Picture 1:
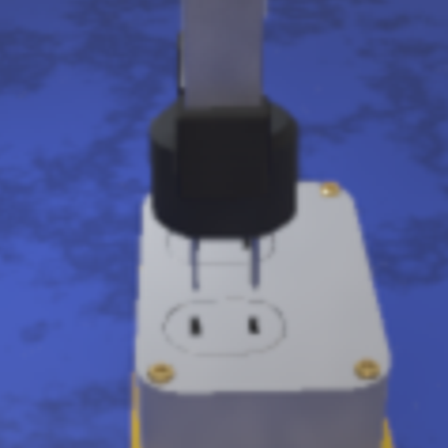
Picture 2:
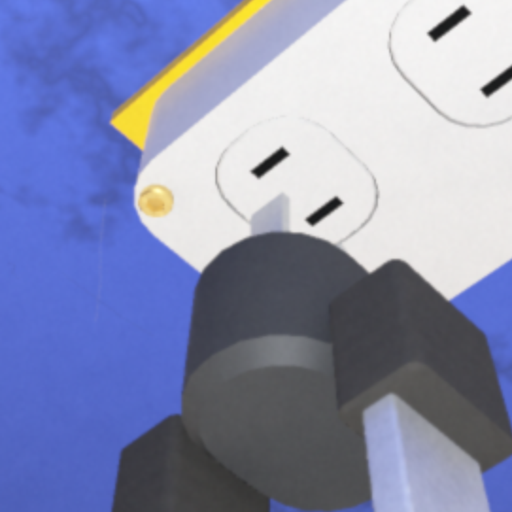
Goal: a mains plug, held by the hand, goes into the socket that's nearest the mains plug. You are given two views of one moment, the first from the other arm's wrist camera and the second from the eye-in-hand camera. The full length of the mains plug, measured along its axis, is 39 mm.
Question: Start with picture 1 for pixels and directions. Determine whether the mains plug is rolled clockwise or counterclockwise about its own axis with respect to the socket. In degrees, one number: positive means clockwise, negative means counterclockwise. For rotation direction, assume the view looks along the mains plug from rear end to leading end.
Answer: 0
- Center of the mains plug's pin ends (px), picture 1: (224, 282)
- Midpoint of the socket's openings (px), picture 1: (224, 325)
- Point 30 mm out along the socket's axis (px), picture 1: (224, 204)
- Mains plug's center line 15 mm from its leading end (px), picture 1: (224, 221)
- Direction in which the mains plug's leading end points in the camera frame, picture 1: [-0.03, 0.83, 0.55]
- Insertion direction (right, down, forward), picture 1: [-0.03, 0.84, 0.54]
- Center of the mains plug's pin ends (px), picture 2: (299, 230)
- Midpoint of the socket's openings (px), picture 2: (297, 187)
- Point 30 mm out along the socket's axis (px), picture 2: (302, 318)
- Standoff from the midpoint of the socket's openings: 1.11 cm
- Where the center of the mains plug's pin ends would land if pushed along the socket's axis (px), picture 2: (297, 187)
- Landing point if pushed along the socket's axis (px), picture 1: (224, 325)

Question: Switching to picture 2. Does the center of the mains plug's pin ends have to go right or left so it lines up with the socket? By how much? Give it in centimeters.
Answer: 0.00 cm

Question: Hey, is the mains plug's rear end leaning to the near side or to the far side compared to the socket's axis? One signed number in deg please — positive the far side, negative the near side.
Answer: 0

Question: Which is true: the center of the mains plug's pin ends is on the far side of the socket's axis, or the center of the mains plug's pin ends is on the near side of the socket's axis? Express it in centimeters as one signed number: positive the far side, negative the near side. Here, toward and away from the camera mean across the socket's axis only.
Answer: 0.00
